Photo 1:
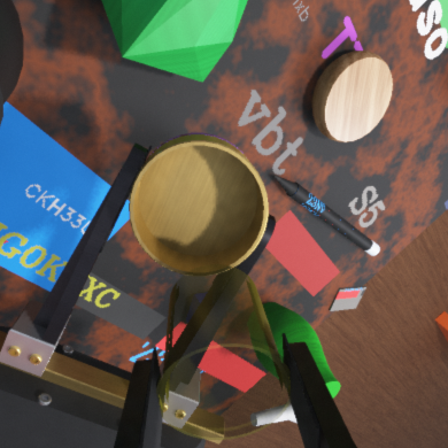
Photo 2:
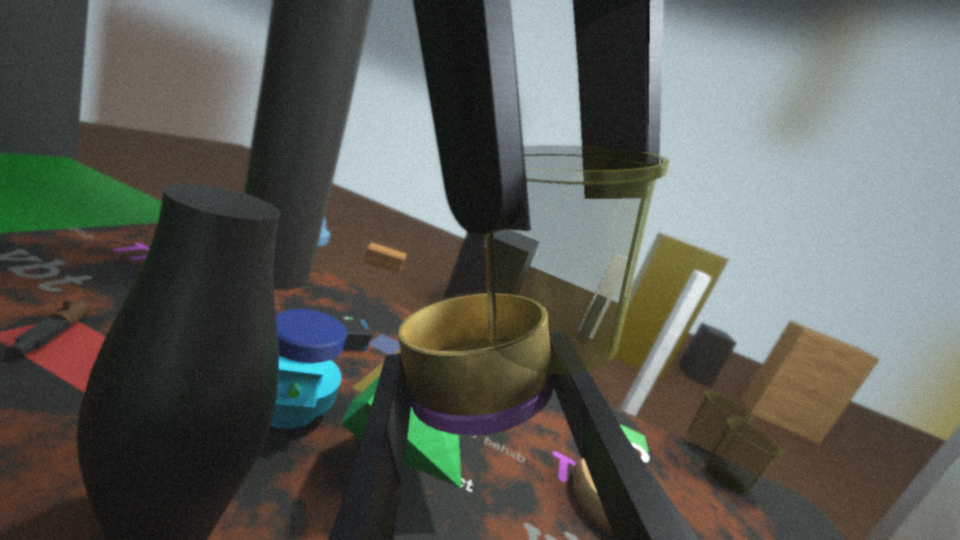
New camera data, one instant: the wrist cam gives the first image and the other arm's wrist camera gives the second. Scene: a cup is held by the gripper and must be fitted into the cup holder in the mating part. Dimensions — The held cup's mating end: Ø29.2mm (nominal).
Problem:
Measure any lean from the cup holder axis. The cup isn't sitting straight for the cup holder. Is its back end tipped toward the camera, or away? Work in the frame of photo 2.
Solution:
Toward
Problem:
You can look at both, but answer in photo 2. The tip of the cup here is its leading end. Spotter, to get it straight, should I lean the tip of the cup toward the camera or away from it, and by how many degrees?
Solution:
Toward the camera, 8°
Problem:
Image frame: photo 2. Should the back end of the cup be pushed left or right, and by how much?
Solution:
Left, 7°
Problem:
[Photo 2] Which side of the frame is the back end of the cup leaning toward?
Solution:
Right
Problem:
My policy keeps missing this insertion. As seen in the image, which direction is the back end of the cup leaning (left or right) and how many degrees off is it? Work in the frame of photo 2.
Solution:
Right, 7 degrees
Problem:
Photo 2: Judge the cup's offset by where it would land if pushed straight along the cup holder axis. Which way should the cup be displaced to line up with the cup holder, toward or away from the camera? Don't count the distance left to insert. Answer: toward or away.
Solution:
away
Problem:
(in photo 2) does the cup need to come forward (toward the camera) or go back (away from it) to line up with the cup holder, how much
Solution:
back, 21.9 mm
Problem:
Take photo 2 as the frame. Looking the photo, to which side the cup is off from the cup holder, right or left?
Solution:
Right
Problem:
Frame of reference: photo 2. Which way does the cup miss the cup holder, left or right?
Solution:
right
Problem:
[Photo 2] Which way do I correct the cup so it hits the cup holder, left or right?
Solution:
left
